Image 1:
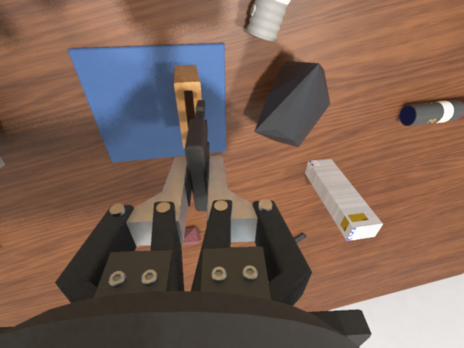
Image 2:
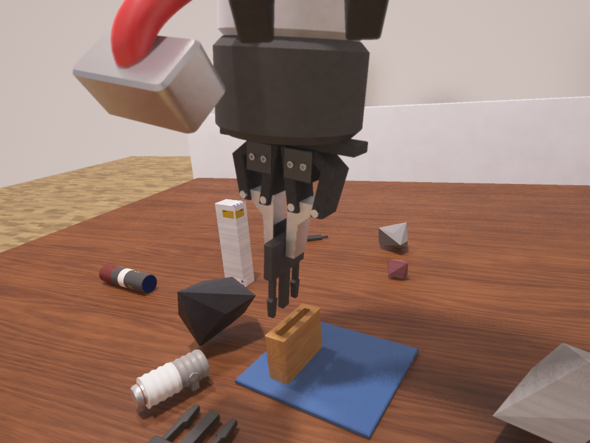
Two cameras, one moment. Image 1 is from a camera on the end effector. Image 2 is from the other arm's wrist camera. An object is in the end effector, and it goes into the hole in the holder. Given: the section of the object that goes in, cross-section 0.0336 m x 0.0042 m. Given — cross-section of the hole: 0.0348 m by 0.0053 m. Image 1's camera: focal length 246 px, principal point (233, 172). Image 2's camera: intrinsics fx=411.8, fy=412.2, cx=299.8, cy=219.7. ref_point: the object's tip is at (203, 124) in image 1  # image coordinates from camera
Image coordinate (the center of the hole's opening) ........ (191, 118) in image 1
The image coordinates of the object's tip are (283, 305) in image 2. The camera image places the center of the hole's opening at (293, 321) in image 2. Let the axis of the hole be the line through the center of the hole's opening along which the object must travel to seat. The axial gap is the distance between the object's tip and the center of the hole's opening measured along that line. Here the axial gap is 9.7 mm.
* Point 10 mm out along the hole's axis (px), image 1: (191, 126)
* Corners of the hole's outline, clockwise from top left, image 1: (183, 90), (192, 90), (197, 141), (189, 142)
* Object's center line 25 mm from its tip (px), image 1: (201, 149)
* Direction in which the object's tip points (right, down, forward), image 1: [-0.05, -0.65, 0.76]
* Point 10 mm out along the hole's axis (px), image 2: (292, 307)
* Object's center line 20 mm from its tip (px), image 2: (284, 278)
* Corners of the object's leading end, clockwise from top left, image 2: (267, 316), (292, 294), (298, 296), (273, 318)
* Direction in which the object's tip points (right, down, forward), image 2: [-0.04, 0.93, 0.38]
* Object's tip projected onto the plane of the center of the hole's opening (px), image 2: (284, 318)
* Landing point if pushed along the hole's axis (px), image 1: (202, 116)
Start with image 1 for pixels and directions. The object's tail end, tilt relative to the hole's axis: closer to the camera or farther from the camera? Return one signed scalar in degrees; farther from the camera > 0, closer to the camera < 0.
0
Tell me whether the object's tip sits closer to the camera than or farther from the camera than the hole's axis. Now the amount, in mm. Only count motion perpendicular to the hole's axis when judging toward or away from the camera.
0 mm
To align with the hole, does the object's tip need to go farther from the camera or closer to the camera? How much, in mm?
0 mm
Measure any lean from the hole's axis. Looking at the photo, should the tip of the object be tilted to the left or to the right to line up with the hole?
To the left.
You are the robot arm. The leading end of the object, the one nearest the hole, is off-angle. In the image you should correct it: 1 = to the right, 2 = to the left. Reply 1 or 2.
2
